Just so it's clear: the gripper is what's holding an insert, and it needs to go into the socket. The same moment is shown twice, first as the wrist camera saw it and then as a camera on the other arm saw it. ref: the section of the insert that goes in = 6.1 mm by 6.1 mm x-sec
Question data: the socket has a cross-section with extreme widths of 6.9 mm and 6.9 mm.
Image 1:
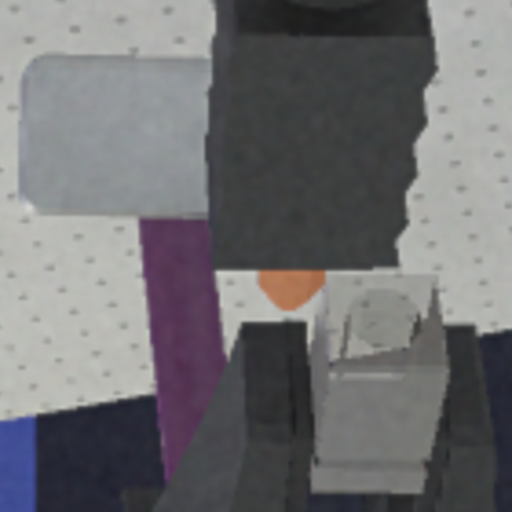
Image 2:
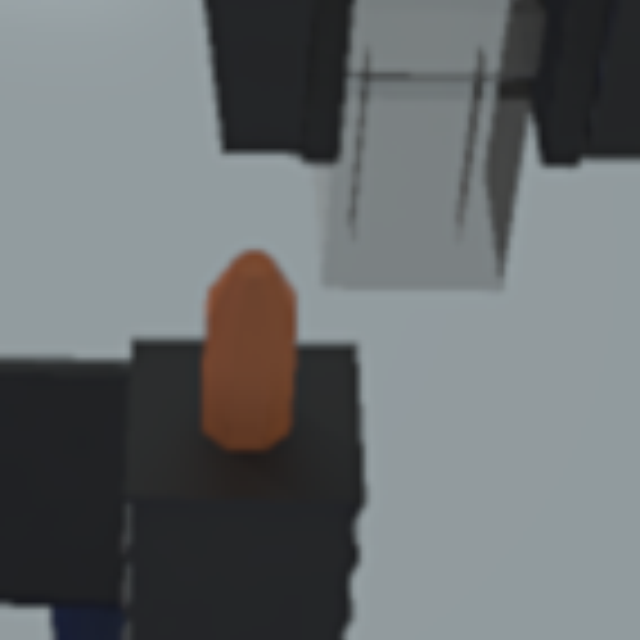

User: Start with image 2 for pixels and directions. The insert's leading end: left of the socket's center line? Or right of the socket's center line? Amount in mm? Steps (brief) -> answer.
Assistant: Leading end at (254, 263), socket at (404, 233)
Gap along the axis ≈ 2.9 mm
Pushed straight in, it lands at (256, 230)
Its miss has a component of 147.5 px left
Scale that way ≈ 15.42 px/mm
Offset = 147.5 / 15.42 = 9.6 mm
Answer: left, 9.6 mm
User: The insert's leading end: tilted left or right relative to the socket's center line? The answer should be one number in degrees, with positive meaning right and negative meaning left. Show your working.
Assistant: Leading end at (254, 263)
30 mm back along its center line: (237, 556)
If it were straight, that would be at (237, 556)
The difference has a component of 0.0 px right
At about 13.35 px/mm, that's 0.0 / 13.35 = 0.0 mm
Its back end leans asin(0.0 / 30) = 0° that way
Answer: 0
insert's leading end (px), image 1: (287, 300)
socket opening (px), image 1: (384, 318)
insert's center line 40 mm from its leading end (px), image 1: (323, 2)
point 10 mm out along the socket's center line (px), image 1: (396, 254)
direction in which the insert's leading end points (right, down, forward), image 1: [-0.02, 0.73, 0.69]
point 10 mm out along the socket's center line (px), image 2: (391, 342)
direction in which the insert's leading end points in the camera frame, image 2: [0.02, -0.73, -0.68]
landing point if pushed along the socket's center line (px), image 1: (285, 318)
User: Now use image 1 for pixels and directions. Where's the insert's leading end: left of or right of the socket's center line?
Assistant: left
